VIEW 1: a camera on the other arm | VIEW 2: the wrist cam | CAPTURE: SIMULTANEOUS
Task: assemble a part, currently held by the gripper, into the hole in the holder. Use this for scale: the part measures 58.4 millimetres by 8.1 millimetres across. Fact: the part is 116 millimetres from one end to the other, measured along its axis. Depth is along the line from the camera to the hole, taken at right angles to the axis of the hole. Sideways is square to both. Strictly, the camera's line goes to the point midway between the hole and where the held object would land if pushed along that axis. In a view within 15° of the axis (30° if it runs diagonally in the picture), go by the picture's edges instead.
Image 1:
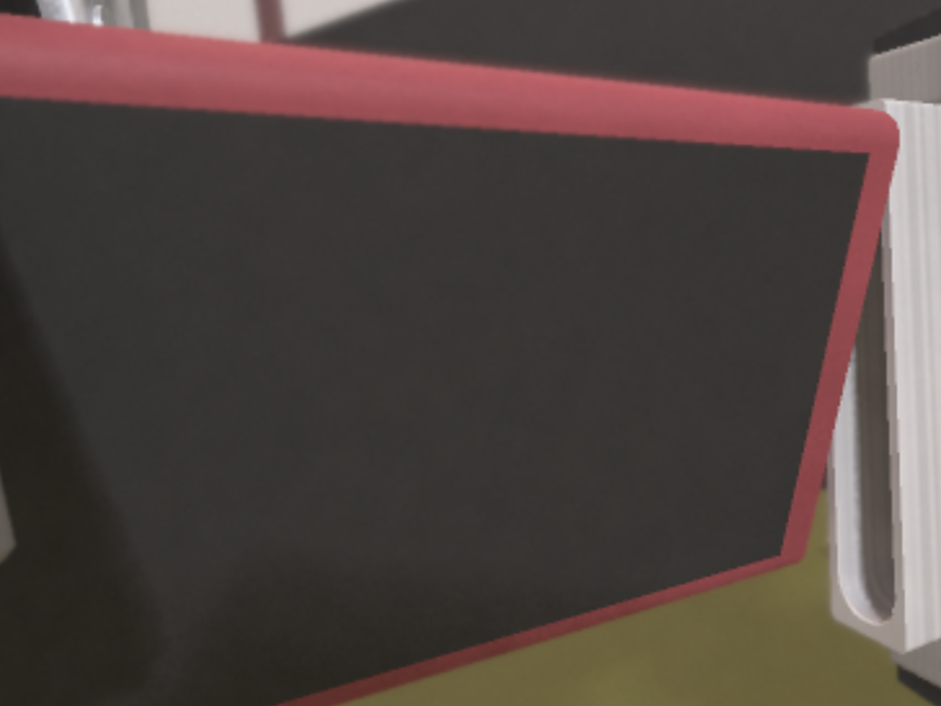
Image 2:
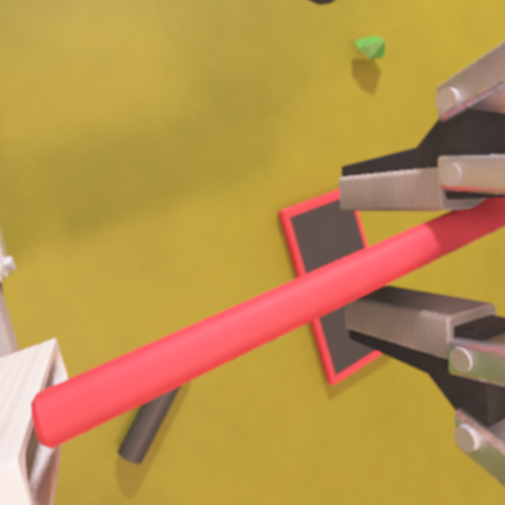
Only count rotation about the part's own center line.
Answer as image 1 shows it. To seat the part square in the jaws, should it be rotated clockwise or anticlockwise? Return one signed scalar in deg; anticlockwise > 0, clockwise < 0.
22
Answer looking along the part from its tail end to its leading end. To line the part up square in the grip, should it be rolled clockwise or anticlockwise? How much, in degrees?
Anticlockwise, 22 degrees
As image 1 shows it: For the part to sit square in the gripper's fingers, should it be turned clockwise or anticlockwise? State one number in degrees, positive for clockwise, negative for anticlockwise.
-22
